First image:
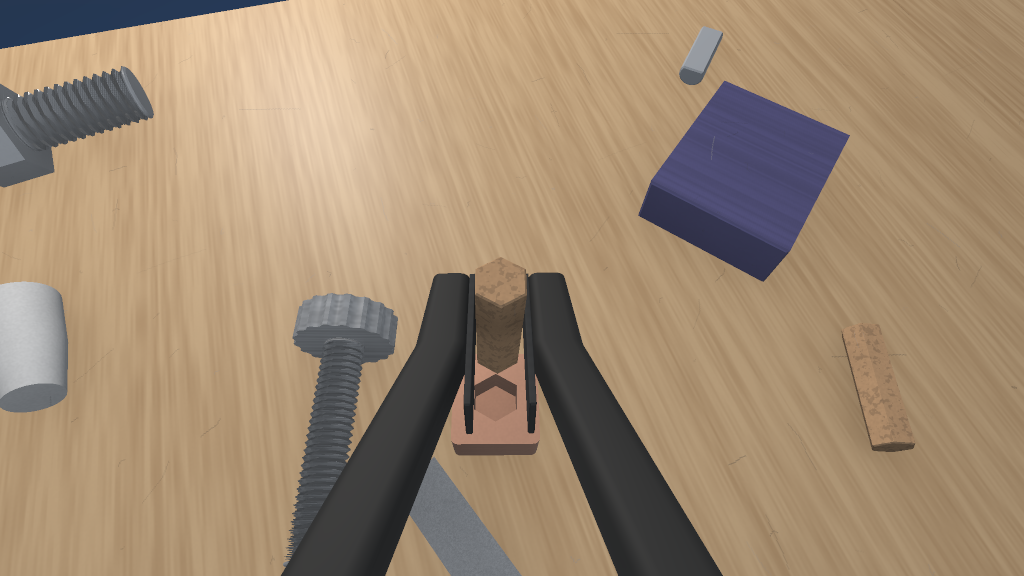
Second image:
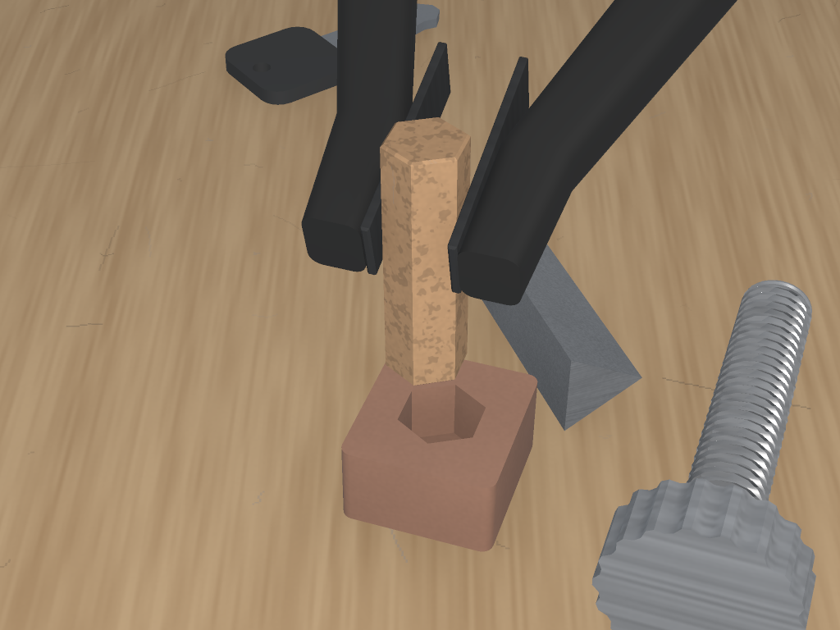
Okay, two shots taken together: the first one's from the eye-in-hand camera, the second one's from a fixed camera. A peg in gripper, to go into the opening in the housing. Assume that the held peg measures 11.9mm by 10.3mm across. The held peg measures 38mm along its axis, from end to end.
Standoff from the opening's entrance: 16.2 mm
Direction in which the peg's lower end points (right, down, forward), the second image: [0.01, 0.77, 0.63]
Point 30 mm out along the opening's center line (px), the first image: (495, 356)
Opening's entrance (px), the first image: (495, 397)
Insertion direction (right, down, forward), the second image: [-0.01, 0.77, 0.64]
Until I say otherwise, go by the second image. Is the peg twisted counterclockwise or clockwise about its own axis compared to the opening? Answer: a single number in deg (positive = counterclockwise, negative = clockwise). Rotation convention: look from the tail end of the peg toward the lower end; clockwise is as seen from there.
0
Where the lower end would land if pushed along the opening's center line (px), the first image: (497, 374)
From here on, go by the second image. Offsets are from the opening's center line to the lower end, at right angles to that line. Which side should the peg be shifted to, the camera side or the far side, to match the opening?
The far side, 6.3 mm.
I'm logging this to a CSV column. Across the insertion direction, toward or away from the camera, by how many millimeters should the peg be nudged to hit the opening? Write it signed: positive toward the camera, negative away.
-6.3
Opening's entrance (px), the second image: (441, 413)
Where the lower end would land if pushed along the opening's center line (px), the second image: (425, 441)
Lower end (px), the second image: (426, 360)
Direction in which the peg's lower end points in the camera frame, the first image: [-0.04, 0.49, 0.87]
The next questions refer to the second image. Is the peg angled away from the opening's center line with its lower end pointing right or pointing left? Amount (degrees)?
Right, 1 deg
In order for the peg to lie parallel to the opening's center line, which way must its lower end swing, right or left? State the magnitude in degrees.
Left, 1 deg
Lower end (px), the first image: (497, 352)
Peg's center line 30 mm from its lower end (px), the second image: (425, 187)
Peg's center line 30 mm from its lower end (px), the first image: (500, 298)
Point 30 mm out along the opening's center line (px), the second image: (445, 258)
